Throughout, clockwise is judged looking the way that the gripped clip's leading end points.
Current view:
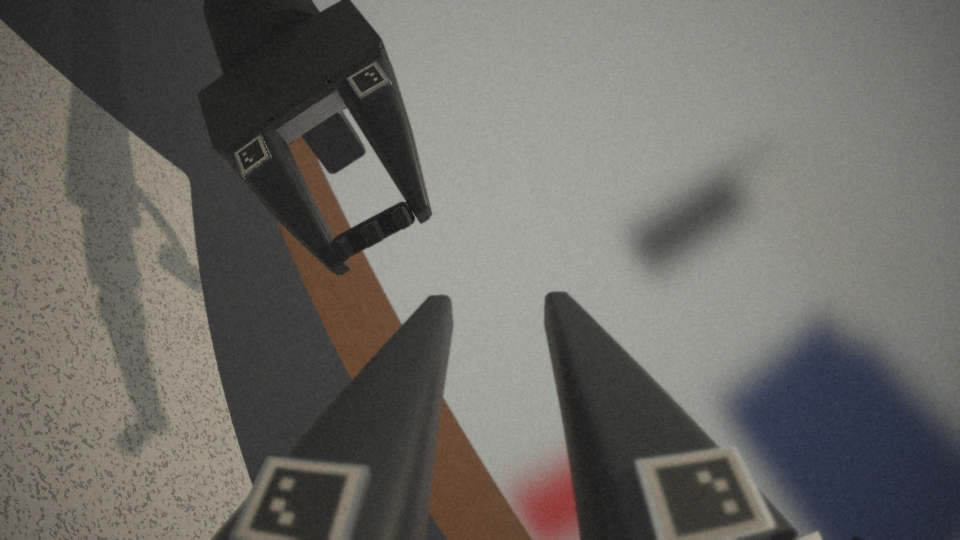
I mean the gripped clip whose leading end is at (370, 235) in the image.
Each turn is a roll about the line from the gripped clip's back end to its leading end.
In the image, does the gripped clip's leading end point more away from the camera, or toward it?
toward
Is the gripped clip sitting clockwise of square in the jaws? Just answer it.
no
